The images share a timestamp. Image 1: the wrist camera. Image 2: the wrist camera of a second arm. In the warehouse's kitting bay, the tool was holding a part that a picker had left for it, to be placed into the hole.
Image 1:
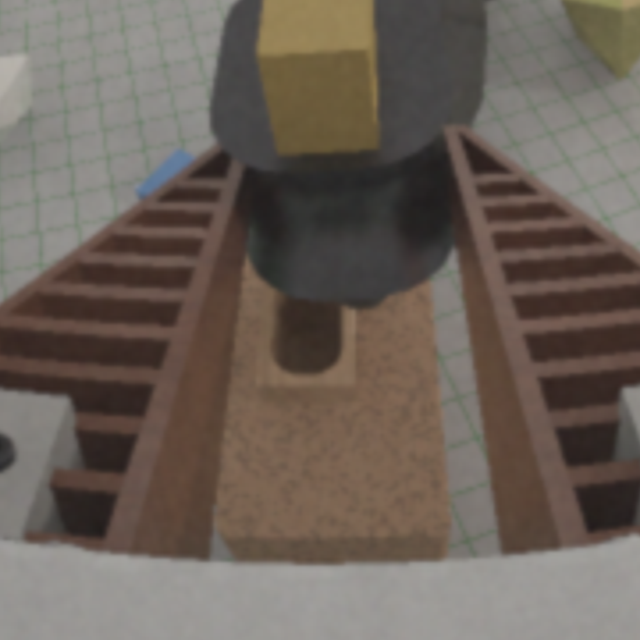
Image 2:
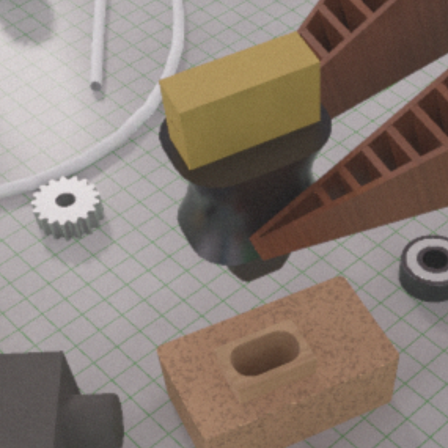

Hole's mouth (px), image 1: [306, 323]
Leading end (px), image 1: [362, 273]
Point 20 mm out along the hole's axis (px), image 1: [297, 271]
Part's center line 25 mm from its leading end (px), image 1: [348, 182]
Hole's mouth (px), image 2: [265, 353]
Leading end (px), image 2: [259, 265]
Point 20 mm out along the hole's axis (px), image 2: [262, 313]
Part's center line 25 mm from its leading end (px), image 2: [253, 206]
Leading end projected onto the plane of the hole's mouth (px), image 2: [263, 322]
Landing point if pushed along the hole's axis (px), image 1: [368, 343]
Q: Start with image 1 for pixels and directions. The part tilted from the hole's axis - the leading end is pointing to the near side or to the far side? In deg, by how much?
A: 3 degrees to the near side
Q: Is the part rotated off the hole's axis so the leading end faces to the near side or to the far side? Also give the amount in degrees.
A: 3 degrees to the near side
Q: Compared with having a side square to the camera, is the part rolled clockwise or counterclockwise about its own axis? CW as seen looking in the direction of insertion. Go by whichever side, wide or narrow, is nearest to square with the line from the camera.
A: Clockwise
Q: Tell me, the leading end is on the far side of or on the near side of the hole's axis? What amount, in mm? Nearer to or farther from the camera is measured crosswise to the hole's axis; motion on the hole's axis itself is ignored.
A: 6.4 mm to the near side
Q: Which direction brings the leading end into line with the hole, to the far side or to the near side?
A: Far side
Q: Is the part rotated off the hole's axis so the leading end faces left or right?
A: Right
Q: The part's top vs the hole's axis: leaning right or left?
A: Left
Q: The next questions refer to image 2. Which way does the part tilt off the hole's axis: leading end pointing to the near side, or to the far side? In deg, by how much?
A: 3 degrees to the far side
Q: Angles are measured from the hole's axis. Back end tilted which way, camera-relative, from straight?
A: Toward the camera.
